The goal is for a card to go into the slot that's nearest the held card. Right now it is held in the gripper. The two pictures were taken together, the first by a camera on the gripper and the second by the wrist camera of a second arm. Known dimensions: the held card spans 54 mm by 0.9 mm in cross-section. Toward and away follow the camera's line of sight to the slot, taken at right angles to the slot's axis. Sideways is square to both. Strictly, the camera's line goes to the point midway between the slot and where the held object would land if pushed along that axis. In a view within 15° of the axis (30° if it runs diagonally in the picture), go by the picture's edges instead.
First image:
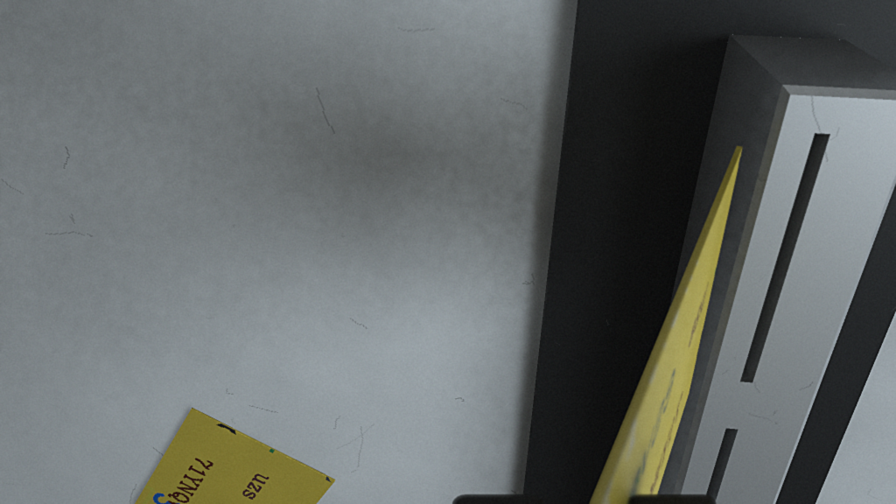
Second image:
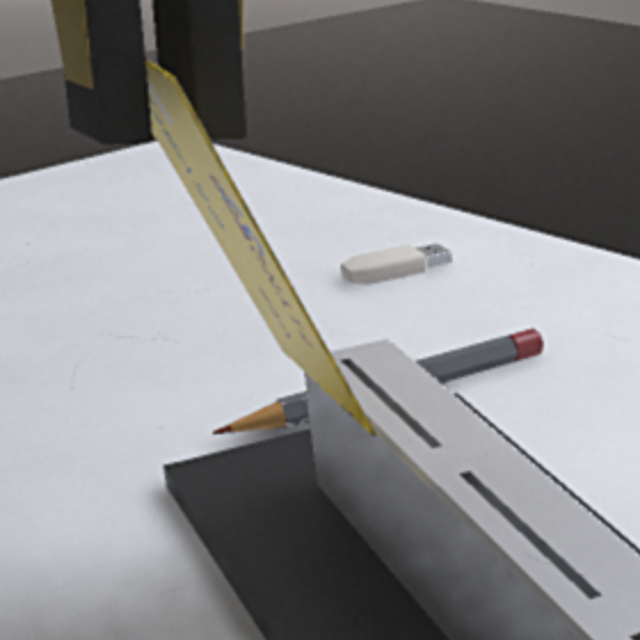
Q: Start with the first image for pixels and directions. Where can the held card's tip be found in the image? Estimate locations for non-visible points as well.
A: (710, 282)
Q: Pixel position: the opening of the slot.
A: (780, 270)
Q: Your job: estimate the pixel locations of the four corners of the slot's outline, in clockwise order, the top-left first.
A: (814, 133), (830, 133), (752, 382), (739, 381)
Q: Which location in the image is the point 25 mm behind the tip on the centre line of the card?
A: (684, 357)
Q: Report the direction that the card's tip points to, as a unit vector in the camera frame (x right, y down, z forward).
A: [0.45, -0.45, 0.77]
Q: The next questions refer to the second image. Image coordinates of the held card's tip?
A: (326, 390)
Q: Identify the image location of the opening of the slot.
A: (388, 400)
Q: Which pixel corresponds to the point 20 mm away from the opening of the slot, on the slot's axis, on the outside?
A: (381, 322)
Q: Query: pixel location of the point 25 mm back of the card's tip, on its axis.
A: (276, 304)
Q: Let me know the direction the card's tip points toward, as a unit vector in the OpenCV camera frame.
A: [0.29, 0.72, 0.62]
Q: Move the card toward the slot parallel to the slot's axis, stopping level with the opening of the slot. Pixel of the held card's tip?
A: (329, 414)
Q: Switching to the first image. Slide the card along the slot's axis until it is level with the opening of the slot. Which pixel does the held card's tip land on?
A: (703, 265)
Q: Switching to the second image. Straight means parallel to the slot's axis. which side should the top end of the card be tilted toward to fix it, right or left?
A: right
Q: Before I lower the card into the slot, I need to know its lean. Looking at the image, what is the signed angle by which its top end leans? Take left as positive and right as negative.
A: 20°
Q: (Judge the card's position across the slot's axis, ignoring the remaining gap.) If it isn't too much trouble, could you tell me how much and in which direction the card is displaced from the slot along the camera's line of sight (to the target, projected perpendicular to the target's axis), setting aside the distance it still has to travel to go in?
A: 5 mm toward the camera
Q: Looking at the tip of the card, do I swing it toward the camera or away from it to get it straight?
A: Toward
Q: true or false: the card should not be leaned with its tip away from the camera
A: true
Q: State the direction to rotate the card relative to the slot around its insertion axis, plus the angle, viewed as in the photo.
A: clockwise, 2°
